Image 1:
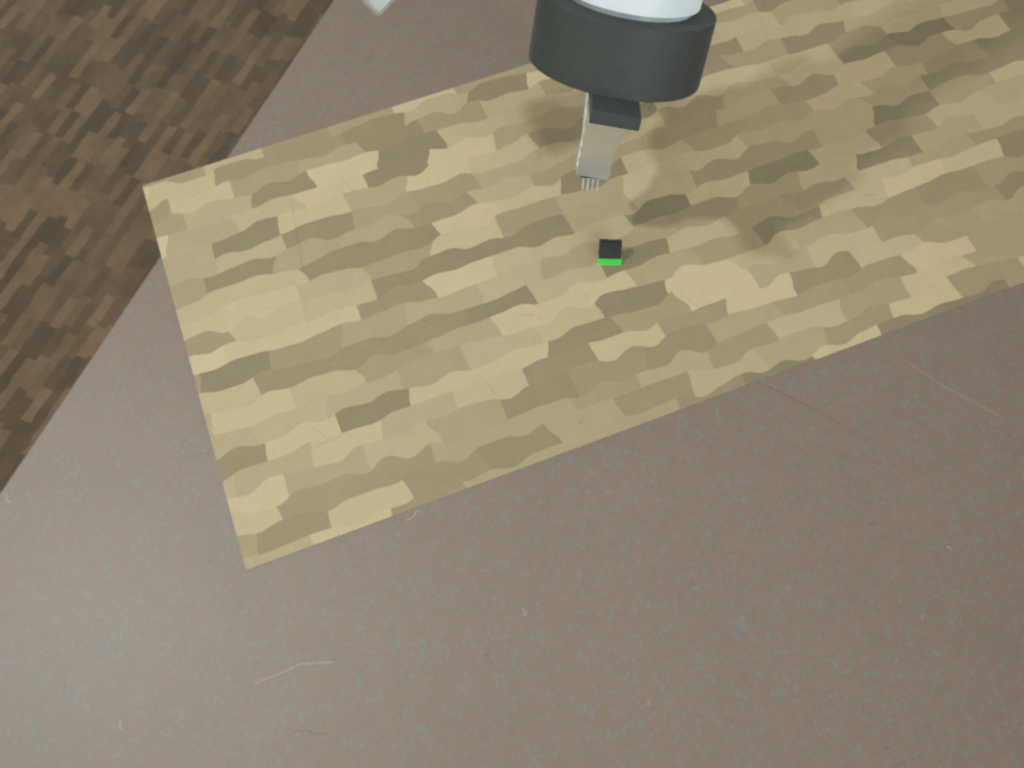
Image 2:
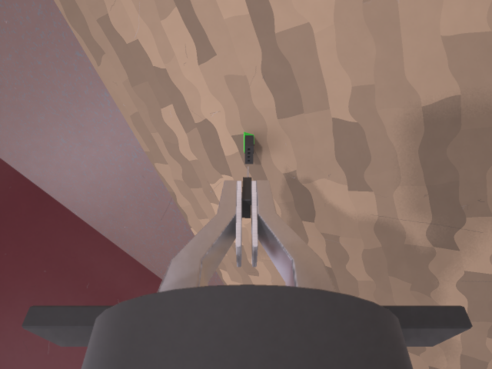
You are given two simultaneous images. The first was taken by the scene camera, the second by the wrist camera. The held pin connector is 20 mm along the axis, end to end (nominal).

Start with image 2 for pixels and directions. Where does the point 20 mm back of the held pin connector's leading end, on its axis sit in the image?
(246, 209)
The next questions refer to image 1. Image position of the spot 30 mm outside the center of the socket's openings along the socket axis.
(614, 190)
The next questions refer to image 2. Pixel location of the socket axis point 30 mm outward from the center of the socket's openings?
(248, 194)
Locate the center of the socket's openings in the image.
(249, 155)
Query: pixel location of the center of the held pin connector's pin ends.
(248, 173)
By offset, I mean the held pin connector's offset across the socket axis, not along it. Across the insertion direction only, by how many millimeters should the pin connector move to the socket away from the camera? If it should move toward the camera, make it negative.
+13.0 mm
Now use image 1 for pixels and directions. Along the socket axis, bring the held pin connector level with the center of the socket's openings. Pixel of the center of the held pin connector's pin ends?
(586, 240)
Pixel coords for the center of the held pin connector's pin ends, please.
(589, 190)
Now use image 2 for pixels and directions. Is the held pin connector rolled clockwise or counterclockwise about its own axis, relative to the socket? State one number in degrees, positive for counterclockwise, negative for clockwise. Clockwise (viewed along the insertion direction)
0
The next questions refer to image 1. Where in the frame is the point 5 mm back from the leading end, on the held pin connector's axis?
(590, 181)
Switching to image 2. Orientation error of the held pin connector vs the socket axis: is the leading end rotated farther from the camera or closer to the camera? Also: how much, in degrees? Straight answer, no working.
closer, 3 degrees
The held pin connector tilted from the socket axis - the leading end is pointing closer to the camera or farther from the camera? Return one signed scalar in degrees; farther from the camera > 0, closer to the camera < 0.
-3
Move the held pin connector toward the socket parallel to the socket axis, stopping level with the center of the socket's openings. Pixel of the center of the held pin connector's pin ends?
(248, 134)
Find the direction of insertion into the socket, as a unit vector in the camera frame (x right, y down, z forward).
[0.01, -0.68, 0.74]
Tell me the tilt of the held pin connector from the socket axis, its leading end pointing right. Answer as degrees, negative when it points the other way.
2
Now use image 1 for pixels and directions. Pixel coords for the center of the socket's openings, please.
(610, 241)
